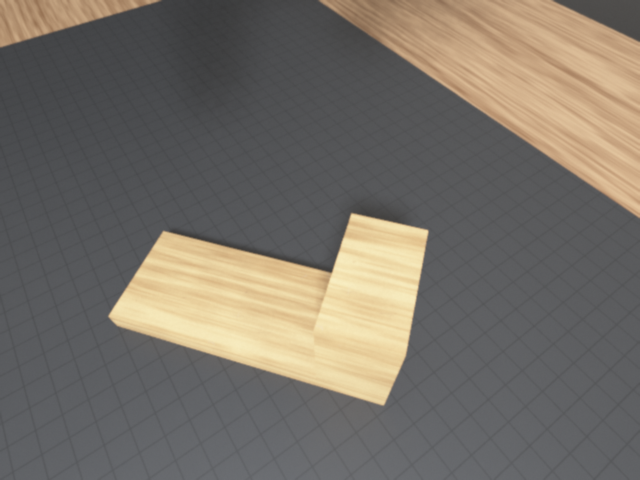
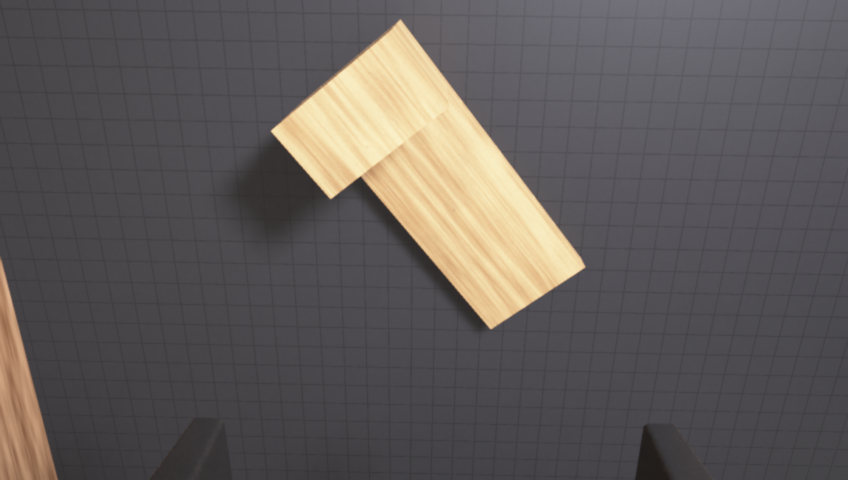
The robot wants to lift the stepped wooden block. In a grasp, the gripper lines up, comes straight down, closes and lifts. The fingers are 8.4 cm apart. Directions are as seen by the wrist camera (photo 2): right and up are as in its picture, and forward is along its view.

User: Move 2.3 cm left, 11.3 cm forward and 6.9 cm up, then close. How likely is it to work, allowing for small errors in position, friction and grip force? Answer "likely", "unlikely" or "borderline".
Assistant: unlikely

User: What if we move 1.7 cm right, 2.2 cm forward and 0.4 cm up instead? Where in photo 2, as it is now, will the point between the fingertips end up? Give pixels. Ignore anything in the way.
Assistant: [500, 420]

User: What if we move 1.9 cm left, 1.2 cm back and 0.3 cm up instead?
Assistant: [332, 471]

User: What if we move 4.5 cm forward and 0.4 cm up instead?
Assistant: [430, 393]

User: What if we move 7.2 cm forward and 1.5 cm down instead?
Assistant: [429, 433]

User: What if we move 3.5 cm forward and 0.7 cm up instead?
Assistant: [430, 394]
